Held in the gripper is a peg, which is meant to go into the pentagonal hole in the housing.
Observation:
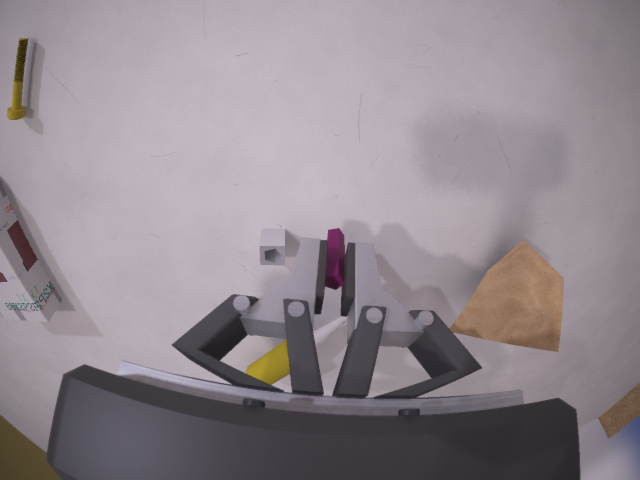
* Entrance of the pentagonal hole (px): (272, 255)
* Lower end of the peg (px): (335, 235)
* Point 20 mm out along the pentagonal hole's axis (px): (271, 289)
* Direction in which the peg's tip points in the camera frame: [0.06, -0.59, 0.81]
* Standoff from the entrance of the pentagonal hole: 3 mm
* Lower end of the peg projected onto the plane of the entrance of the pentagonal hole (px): (334, 230)
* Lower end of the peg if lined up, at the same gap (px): (272, 261)

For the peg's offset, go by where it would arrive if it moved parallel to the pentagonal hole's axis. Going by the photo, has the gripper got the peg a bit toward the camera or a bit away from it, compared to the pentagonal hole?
A bit toward the camera, 10 mm.

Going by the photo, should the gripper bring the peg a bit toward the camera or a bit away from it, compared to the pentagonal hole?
A bit away from the camera, 10 mm.

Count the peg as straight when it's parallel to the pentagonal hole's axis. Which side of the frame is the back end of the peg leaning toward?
Left

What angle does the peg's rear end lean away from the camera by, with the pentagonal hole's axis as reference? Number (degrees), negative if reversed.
1
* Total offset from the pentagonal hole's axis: 27 mm
